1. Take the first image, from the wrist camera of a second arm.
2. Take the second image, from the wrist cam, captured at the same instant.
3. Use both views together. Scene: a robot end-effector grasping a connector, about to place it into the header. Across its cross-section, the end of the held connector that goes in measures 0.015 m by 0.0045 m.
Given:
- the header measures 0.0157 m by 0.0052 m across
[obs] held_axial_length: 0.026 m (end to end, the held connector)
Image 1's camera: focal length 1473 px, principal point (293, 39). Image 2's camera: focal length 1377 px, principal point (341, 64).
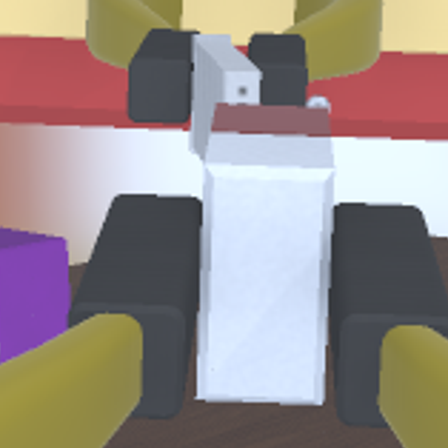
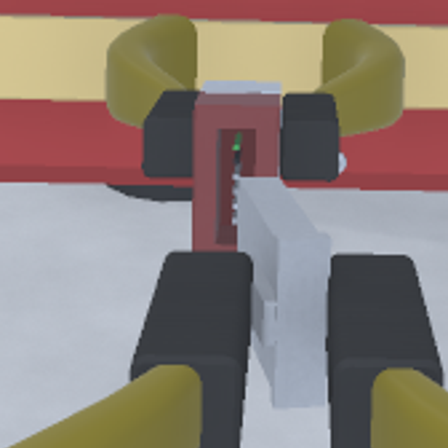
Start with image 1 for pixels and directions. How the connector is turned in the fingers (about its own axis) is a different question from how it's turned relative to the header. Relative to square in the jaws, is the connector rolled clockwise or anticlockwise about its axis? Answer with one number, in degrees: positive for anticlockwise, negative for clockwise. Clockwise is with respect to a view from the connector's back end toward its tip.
0
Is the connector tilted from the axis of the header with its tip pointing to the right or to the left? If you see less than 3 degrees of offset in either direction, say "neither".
Right
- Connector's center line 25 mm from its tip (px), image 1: (210, 93)
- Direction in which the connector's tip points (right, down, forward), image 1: [0.21, 0.15, -0.97]
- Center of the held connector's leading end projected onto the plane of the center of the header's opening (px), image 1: (232, 202)
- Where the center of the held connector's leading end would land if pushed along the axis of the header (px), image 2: (262, 185)
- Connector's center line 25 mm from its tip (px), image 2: (300, 321)
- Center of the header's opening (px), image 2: (235, 187)
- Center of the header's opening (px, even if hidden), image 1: (267, 207)
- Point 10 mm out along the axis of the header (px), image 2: (231, 204)
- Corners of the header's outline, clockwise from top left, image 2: (216, 128), (256, 129), (253, 245), (214, 244)
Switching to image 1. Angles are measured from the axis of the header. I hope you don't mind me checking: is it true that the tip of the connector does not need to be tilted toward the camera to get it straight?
Yes
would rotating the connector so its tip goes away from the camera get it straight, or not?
yes
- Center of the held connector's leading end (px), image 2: (256, 241)
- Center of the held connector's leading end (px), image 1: (240, 131)
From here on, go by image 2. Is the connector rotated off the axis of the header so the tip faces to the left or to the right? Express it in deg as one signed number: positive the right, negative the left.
-11
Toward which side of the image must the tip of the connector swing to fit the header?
Right
